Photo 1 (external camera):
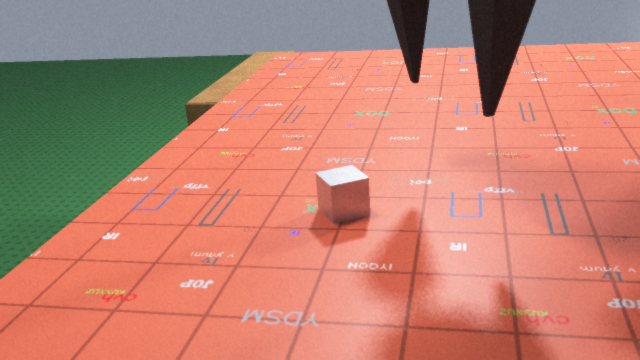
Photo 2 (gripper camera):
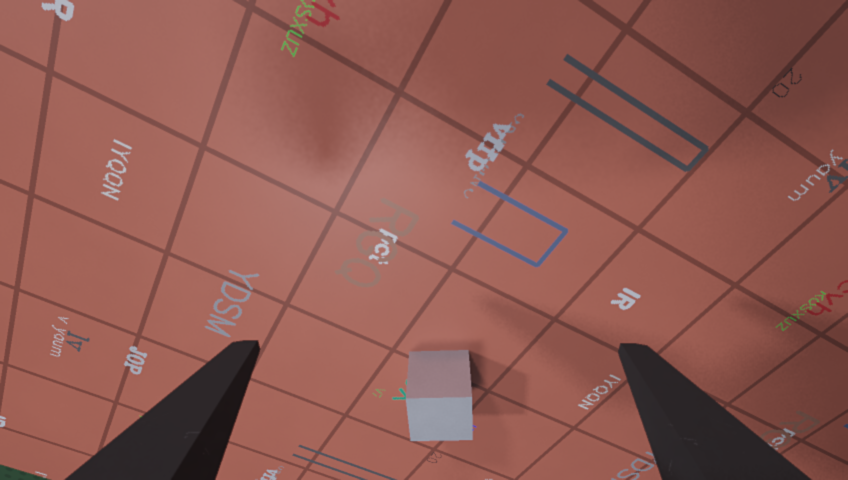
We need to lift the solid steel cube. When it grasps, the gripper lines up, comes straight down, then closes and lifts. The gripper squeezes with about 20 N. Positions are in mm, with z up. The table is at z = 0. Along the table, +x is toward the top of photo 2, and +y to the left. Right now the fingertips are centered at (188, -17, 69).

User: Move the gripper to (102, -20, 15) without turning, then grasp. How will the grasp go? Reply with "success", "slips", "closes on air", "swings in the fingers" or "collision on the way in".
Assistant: success

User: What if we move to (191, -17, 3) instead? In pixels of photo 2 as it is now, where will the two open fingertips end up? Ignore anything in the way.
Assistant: (312, 220) and (564, 220)
